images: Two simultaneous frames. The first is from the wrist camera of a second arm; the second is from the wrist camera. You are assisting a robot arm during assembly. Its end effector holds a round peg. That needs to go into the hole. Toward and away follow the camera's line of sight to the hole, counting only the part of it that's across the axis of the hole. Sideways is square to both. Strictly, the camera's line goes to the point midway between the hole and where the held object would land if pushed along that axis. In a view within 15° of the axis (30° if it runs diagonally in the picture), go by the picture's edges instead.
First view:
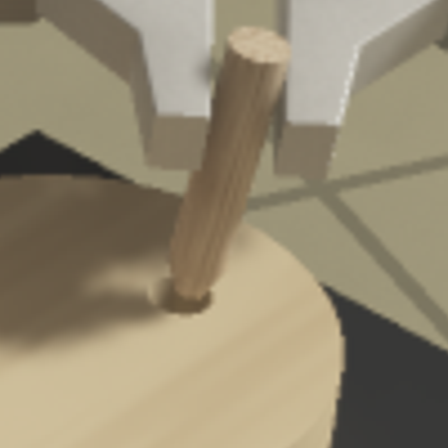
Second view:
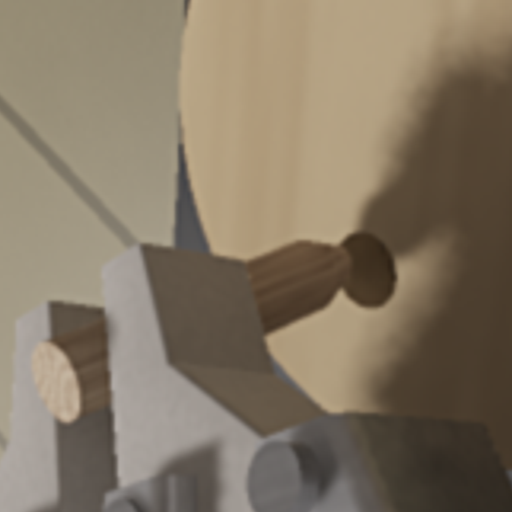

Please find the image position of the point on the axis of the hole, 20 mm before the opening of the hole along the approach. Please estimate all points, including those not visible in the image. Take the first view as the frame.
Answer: x=200, y=128

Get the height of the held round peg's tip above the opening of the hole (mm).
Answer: 1.9

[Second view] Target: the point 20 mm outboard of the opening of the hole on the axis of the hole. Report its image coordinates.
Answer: x=205, y=341

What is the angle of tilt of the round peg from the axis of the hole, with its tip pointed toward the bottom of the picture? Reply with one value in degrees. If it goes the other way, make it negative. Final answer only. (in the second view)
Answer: 0

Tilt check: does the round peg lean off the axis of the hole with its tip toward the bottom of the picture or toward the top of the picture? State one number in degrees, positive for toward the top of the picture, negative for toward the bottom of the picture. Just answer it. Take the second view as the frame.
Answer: 0

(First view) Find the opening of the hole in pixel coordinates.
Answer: x=181, y=295

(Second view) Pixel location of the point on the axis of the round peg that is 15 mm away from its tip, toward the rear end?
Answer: x=205, y=319

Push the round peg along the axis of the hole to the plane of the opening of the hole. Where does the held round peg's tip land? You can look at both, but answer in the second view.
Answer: x=353, y=256

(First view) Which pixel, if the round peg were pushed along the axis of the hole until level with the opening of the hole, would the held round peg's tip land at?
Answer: x=186, y=304

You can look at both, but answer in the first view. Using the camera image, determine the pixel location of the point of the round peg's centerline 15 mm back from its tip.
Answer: x=224, y=167

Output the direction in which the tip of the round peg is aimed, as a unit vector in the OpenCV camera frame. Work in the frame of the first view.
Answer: [-0.18, 0.74, 0.64]

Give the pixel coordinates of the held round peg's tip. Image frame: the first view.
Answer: x=188, y=290

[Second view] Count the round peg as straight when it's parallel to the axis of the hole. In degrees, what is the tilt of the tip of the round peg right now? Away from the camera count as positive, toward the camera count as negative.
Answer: -8°

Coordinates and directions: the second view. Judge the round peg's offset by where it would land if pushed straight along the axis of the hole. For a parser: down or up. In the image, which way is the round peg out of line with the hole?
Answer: up

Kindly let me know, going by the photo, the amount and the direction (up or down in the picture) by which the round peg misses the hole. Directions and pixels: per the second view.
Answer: Up, 1.5 mm

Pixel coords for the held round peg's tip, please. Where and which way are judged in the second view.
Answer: x=339, y=261

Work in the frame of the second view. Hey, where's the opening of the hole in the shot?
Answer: x=365, y=270
